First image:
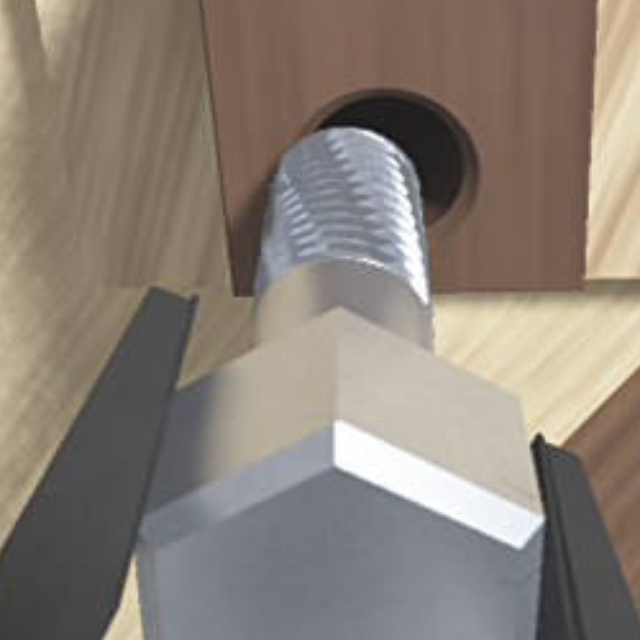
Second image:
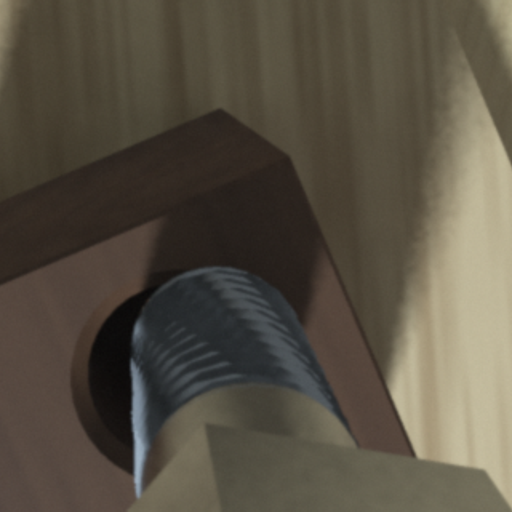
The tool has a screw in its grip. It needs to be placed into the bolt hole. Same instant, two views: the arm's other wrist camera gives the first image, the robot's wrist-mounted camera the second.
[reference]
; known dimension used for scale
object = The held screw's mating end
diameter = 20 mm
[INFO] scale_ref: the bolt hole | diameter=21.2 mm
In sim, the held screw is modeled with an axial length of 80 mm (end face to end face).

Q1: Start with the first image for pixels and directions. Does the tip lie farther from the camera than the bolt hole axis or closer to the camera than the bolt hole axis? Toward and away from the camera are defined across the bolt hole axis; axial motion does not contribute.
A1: Farther
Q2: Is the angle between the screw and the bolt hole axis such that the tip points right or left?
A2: Left
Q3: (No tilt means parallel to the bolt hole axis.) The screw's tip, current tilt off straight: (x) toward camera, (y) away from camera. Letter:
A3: y
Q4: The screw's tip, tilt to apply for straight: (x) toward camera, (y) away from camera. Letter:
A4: x
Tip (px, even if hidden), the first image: (344, 194)
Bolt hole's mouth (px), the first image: (383, 176)
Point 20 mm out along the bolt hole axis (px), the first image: (379, 255)
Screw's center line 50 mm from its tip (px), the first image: (341, 409)
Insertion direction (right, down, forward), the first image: [0.02, -0.51, 0.86]
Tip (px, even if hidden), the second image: (215, 346)
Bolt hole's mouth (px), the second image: (179, 378)
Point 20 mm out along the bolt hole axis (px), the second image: (195, 438)
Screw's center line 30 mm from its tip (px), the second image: (244, 461)
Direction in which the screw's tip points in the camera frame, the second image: [0.02, -0.11, 0.99]
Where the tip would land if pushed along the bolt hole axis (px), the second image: (214, 344)
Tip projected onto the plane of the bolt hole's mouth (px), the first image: (344, 191)
